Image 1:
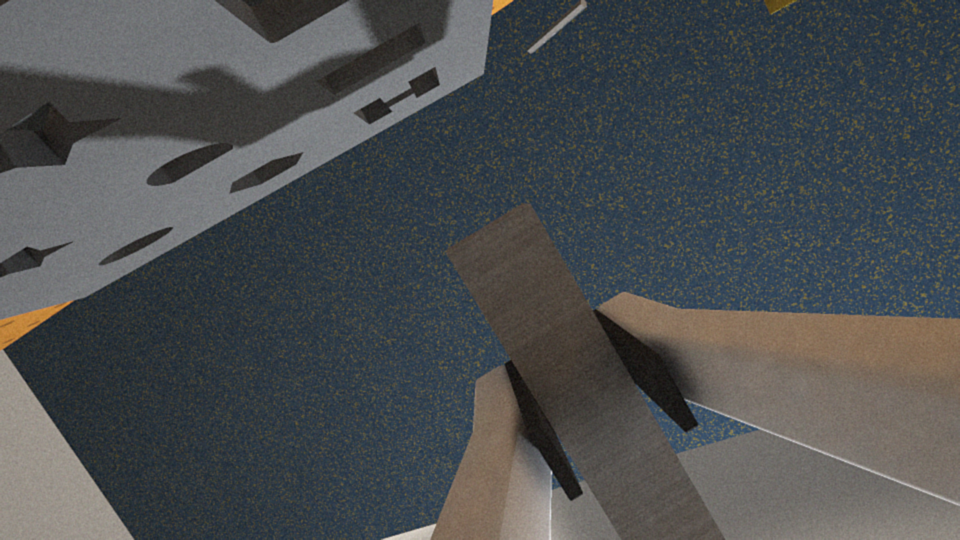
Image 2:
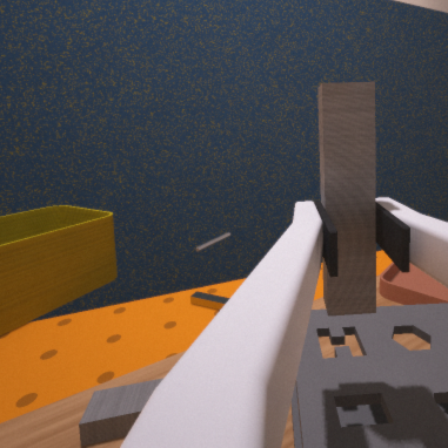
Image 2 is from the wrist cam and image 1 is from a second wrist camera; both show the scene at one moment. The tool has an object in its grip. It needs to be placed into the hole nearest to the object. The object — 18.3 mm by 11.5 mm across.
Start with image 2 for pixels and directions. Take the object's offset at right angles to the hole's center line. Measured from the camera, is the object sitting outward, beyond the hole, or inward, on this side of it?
Outward
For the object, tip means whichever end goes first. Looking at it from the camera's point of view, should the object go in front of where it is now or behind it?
front
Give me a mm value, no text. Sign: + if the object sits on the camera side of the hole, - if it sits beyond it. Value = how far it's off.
-9.1
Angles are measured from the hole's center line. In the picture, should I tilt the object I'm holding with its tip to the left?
Yes
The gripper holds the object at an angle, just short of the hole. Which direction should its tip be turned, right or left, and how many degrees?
Left, 2 degrees
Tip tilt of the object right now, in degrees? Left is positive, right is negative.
-2°
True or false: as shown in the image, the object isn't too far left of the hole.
False
